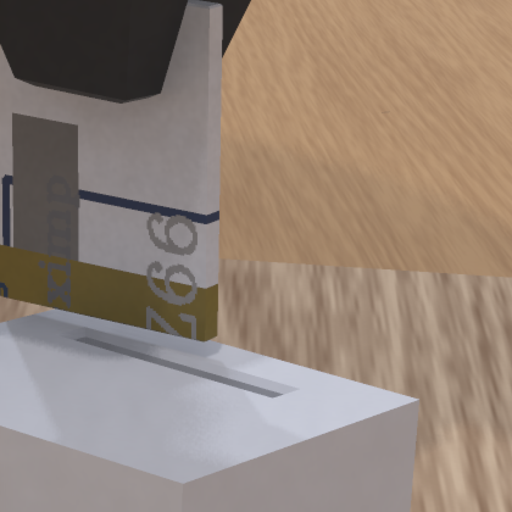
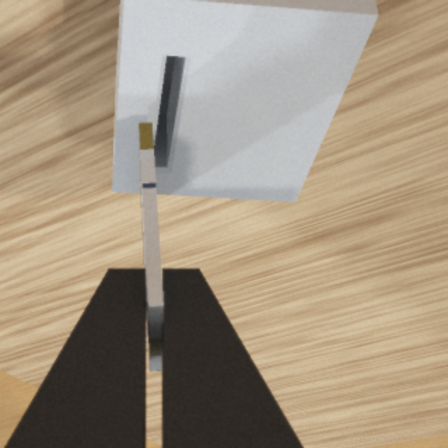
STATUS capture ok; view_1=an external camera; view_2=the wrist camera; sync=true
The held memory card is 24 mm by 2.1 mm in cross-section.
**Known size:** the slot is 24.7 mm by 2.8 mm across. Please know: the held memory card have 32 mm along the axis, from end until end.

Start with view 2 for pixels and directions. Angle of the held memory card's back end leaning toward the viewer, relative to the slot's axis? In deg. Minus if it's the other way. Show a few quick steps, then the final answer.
Leading end at [146, 170]
30 mm back along its center line: [155, 329]
If it were straight, that would be at [145, 328]
The difference has a component of 1.5 px away from the viewer
At about 2.91 px/mm, that's 1.5 / 2.91 = 0.5 mm
Its back end leans asin(0.5 / 30) = 1° that way, so its leading end points toward the viewer
=> -1
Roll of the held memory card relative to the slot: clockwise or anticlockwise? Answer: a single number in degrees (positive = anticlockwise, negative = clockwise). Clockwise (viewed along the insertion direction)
5
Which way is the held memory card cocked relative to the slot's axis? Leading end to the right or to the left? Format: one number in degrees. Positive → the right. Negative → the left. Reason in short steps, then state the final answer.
Leading end at [146, 170]
30 mm back along its center line: [155, 329]
If it were straight, that would be at [145, 328]
The difference has a component of 9.8 px to the right
At about 6.57 px/mm, that's 9.8 / 6.57 = 1.5 mm
Its back end leans asin(1.5 / 30) = 3° that way, so its leading end points to the left
=> -3
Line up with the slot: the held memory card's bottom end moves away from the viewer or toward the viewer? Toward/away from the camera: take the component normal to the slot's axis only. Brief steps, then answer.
View 2: leading end at [146, 170], slot at [167, 120]
View 1: leading end at [106, 316], slot at [175, 361]
Let g be the gap along the axis, d the offset away from view 2's camera, and s the offset to the right in view 2
s ≈ -3.4 mm
In view 2 it looks 8.1 mm out along the axis: 0.74 g + 0.67 d + 0.01 s = 8.1
In view 1 it looks -6.8 mm across the axis (right is positive): -0.83 d - 0.55 s = -6.8
Solving: g = 1.5 mm, d = 10.4 mm
=> toward
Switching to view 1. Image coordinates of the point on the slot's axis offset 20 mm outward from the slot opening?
[187, 153]
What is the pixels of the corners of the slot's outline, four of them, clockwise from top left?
[66, 335], [85, 329], [289, 388], [271, 394]
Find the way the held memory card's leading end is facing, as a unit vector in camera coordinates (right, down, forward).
[-0.06, 0.95, 0.32]
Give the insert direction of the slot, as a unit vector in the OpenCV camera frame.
[-0.10, 0.95, 0.28]
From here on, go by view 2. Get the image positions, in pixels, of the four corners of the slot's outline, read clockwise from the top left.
[166, 59], [185, 60], [167, 170], [151, 169]
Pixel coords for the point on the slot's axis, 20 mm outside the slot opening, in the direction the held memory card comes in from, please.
[168, 226]
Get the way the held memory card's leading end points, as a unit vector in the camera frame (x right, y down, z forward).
[-0.05, -0.91, 0.42]
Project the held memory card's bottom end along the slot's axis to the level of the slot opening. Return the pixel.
[146, 163]
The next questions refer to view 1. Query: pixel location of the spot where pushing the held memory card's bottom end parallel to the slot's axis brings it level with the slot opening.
[105, 331]
